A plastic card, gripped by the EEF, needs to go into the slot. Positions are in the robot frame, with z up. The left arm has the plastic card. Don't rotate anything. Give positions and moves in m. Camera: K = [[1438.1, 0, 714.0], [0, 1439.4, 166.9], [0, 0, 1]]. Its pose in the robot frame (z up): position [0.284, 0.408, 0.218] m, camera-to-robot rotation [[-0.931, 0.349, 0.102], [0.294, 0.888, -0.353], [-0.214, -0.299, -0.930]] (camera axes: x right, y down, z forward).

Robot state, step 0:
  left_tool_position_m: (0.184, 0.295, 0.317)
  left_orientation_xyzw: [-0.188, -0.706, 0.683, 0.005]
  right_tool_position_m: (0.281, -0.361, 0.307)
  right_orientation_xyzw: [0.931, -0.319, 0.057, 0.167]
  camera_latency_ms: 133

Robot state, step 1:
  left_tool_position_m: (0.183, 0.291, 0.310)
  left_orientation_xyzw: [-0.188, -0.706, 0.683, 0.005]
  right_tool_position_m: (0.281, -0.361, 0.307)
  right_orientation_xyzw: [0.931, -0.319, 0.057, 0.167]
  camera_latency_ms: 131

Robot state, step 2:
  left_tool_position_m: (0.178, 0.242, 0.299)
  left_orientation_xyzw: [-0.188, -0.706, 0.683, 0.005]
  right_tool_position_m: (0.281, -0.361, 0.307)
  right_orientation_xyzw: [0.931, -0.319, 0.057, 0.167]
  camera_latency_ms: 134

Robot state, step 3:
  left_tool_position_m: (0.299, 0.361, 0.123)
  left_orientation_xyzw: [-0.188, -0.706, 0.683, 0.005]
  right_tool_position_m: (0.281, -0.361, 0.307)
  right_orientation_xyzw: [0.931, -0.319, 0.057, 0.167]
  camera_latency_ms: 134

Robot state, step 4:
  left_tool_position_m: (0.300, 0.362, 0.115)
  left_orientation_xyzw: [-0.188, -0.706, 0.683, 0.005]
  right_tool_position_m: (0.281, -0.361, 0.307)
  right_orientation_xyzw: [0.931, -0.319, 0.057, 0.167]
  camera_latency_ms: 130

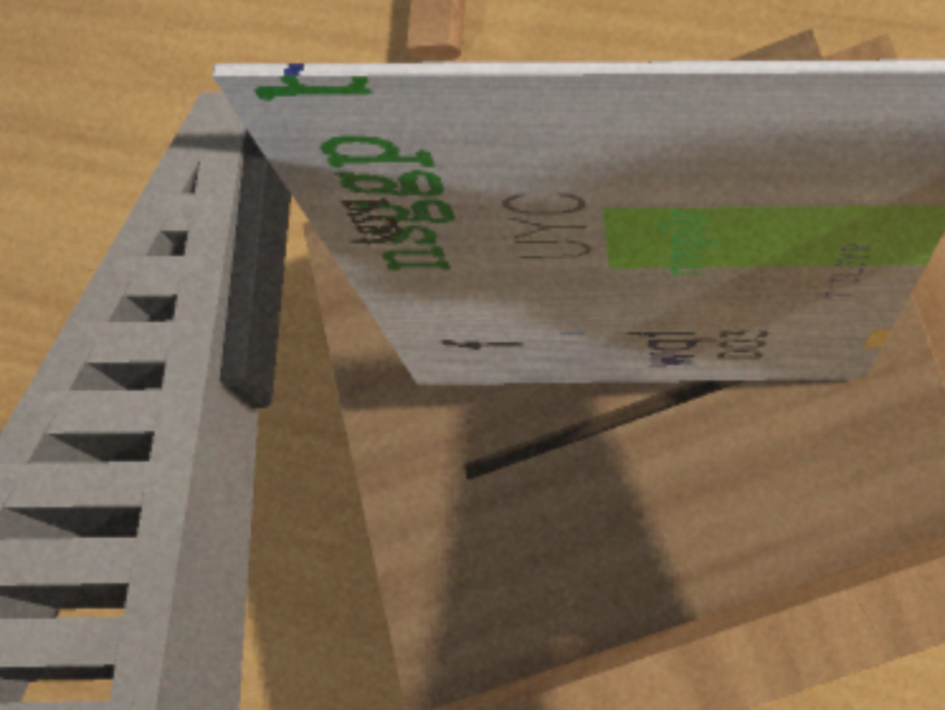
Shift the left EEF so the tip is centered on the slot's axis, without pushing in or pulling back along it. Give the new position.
(0.300, 0.363, 0.115)
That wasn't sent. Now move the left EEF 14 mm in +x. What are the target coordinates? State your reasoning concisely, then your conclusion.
Now at (0.300, 0.362, 0.115)
Move by (0.014, 0.000, 0.000)
x: 0.300 + 0.014 = 0.314
y: 0.362 + 0.000 = 0.362
z: 0.115 + 0.000 = 0.115
=> (0.314, 0.362, 0.115)
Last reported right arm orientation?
[0.931, -0.319, 0.057, 0.167]
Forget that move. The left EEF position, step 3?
(0.299, 0.361, 0.123)
